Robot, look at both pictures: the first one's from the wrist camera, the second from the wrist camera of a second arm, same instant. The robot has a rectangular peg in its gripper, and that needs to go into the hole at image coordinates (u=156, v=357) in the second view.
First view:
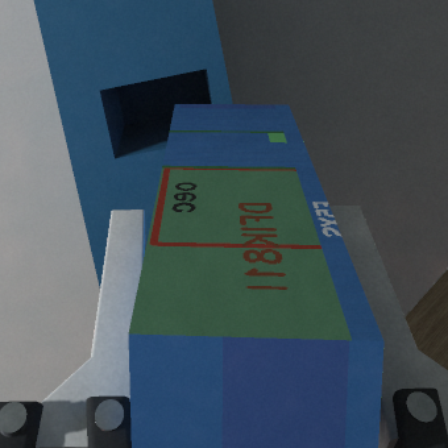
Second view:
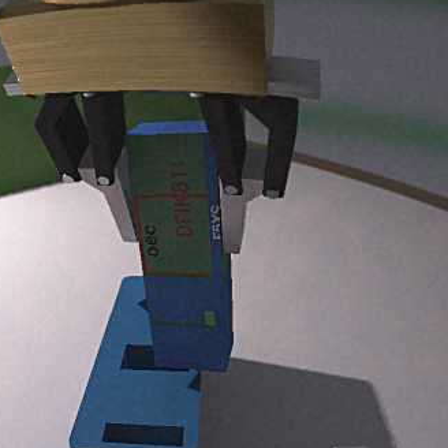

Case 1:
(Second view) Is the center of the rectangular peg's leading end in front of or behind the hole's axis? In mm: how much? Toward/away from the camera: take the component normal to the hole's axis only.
in front, 12 mm
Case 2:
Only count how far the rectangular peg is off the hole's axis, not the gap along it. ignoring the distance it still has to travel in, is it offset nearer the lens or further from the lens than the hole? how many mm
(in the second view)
nearer the lens, 12 mm
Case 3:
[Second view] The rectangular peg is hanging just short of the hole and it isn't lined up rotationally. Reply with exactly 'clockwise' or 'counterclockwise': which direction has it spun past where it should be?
clockwise
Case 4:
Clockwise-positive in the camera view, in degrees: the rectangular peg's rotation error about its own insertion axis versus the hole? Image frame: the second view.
11°
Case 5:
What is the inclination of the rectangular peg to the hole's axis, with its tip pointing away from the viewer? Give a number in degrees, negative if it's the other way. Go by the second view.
3
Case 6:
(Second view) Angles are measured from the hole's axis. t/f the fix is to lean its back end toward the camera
false
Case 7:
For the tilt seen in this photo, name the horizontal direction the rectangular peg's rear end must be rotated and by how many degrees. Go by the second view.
Right, 5°
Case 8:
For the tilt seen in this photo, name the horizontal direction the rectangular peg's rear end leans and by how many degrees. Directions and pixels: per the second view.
Left, 5°
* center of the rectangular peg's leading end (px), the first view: x=231, y=139
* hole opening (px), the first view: x=160, y=114
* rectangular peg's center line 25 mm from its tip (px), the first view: x=233, y=169
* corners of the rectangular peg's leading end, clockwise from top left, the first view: x=175, y=104, x=288, y=104, x=287, y=174, x=175, y=173
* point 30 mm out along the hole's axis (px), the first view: x=158, y=137
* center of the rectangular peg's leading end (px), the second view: x=195, y=354
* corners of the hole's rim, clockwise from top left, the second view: x=126, y=344, x=190, y=346, x=188, y=371, x=119, y=369
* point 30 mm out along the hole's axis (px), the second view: x=154, y=309
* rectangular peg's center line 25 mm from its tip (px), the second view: x=192, y=314
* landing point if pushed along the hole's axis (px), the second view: x=194, y=370
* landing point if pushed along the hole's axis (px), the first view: x=228, y=131
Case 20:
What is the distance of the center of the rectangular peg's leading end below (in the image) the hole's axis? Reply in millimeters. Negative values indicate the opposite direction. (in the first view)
6
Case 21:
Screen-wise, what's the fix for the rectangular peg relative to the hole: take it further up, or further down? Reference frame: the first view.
Take it further up on the screen.
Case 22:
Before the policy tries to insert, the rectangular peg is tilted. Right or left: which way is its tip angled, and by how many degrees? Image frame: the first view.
Right, 4 degrees
